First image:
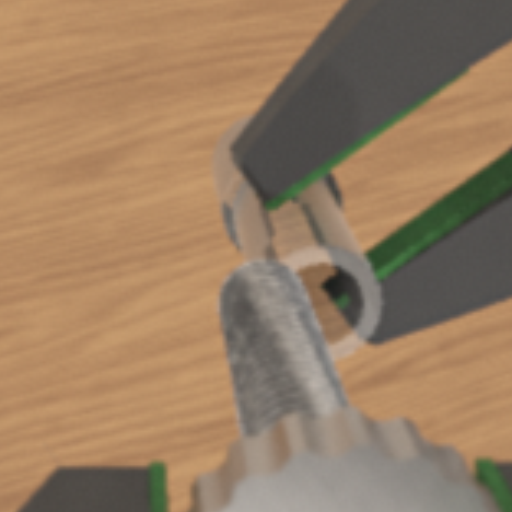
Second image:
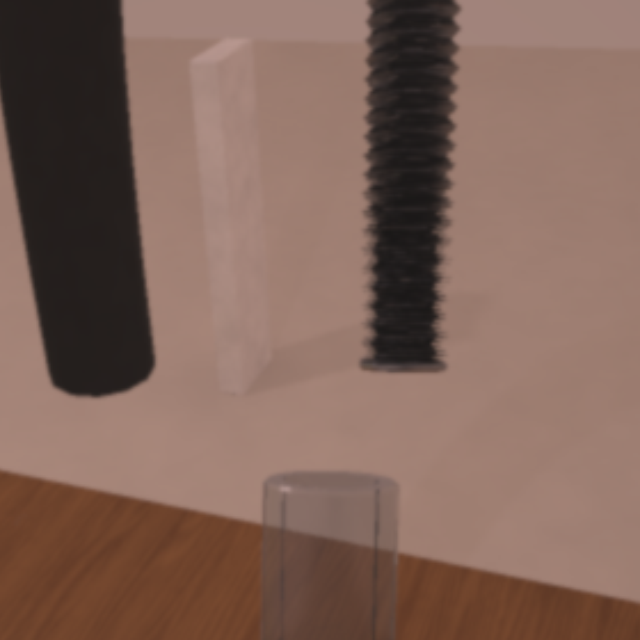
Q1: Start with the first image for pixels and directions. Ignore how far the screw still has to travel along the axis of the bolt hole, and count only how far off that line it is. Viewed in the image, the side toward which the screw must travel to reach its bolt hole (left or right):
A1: Right
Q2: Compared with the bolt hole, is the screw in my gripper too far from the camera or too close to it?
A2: It's too close to the camera.
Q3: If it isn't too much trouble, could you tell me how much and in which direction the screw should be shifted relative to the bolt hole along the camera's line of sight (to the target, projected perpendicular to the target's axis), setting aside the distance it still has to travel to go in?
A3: 6.7 mm away from the camera
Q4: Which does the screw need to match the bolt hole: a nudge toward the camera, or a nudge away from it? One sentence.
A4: It needs a nudge away from the camera.
